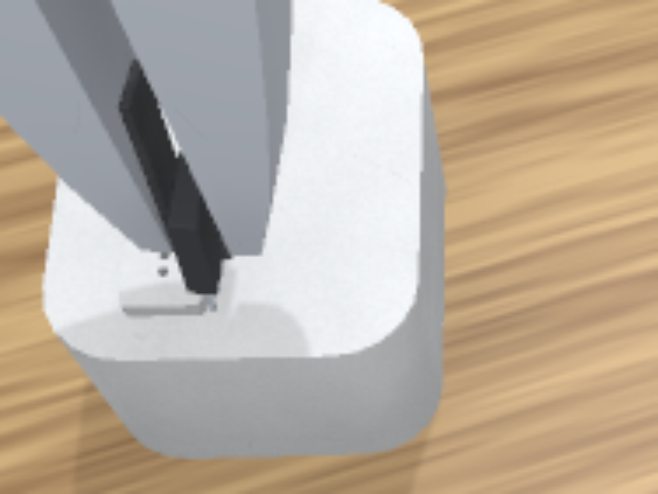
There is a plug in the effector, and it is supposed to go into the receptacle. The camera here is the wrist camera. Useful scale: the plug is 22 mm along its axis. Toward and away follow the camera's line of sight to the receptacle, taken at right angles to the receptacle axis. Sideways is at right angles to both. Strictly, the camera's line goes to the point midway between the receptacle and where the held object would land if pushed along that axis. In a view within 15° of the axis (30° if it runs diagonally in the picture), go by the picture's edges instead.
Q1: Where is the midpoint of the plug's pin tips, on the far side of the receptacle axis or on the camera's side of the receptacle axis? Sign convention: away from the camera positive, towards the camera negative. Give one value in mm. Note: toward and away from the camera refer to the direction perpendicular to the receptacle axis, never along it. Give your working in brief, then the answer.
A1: Lower end at [219, 274], receptacle at [166, 238]
Gap along the axis ≈ 0.2 mm
Pushed straight in, it lands at [219, 275]
Its miss has a component of 55.8 px towards the camera
Scale that way ≈ 6.49 px/mm
Offset = 55.8 / 6.49 = 8.6 mm
Answer: -8.6
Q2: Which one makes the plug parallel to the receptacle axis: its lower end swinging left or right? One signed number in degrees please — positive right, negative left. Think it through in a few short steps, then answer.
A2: Lower end at [219, 274]
20 mm back along its center line: [193, 188]
If it were straight, that would be at [176, 188]
The difference has a component of 14.8 px right
At about 8.71 px/mm, that's 14.8 / 8.71 = 1.7 mm
Its top leans asin(1.7 / 20) = 5° that way, so its lower end points left
Answer: +5
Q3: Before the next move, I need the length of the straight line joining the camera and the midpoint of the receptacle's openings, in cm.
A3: 19.9 cm
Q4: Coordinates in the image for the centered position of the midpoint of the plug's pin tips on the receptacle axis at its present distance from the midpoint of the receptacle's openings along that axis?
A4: [165, 237]
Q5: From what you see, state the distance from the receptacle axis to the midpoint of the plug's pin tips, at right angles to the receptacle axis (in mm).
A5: 9.4 mm
